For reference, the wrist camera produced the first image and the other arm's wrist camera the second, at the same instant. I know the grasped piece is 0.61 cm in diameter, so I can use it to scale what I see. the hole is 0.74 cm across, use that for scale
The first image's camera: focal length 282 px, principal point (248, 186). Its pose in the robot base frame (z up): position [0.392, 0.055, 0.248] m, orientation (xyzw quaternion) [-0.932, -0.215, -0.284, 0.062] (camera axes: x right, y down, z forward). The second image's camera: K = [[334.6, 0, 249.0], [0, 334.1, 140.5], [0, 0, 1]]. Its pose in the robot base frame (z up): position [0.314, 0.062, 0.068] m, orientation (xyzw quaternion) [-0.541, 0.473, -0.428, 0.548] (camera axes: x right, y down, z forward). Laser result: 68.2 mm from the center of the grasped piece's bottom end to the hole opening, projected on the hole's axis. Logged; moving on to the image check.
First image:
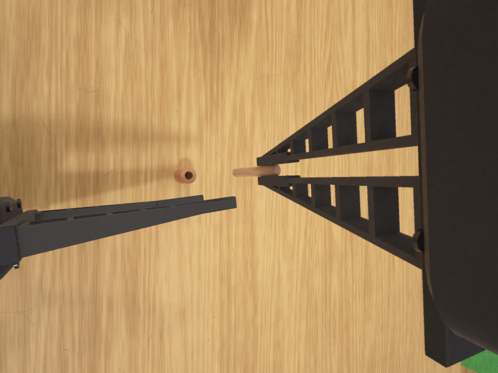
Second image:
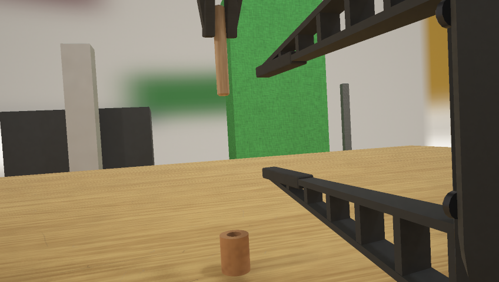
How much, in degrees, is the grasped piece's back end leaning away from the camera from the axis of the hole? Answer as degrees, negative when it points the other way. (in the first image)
0

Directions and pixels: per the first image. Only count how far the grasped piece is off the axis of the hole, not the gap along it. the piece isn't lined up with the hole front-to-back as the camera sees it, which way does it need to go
forward, toward the camera

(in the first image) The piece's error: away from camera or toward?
Away from the camera.

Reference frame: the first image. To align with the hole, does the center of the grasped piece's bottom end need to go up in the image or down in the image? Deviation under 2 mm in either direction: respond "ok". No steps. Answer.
ok
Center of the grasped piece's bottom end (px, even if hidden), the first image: (235, 172)
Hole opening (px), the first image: (188, 175)
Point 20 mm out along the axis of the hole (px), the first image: (198, 174)
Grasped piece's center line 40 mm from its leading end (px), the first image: (273, 170)
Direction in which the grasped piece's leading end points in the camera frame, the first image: [-0.56, -0.01, 0.83]
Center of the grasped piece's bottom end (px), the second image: (223, 95)
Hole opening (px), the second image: (234, 234)
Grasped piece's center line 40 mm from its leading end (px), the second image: (218, 14)
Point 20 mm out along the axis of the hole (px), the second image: (231, 193)
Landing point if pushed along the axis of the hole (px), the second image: (231, 230)
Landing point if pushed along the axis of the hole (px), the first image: (195, 175)

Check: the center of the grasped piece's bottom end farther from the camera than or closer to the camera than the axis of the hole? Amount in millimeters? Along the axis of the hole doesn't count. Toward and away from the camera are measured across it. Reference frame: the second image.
Farther, 5.8 mm

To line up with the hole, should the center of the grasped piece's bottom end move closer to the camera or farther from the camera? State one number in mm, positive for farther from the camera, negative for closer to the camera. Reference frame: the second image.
-5.8
